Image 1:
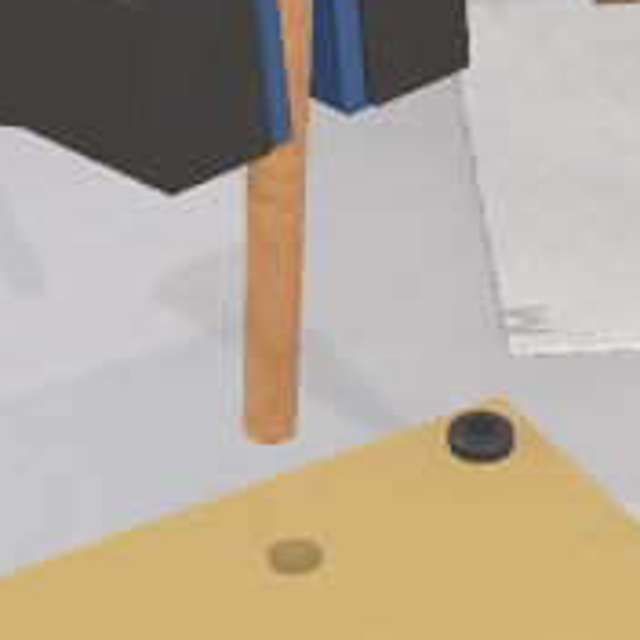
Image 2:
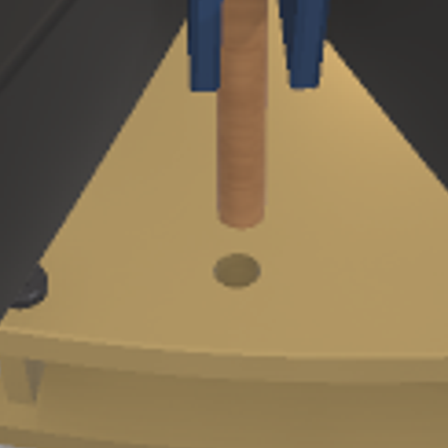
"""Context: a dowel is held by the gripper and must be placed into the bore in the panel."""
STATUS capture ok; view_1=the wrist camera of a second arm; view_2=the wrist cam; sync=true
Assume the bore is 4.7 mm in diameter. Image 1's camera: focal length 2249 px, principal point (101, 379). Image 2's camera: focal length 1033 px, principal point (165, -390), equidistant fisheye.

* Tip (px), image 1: (269, 426)
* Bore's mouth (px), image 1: (294, 556)
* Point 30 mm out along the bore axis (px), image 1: (280, 251)
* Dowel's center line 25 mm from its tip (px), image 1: (276, 171)
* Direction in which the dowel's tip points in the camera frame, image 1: [0.03, 0.76, 0.65]
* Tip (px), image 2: (241, 213)
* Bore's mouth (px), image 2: (237, 270)
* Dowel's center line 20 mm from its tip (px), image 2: (241, 39)
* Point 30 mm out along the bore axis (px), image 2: (240, 53)
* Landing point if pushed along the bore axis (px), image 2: (239, 289)
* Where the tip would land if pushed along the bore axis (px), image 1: (275, 541)
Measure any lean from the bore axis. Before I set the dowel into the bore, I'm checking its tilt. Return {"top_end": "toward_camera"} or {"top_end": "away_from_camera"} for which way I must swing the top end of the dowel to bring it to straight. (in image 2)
{"top_end": "toward_camera"}
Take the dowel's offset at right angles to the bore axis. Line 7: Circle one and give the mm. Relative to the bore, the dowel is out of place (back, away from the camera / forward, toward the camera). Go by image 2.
Forward, toward the camera, 2.5 mm
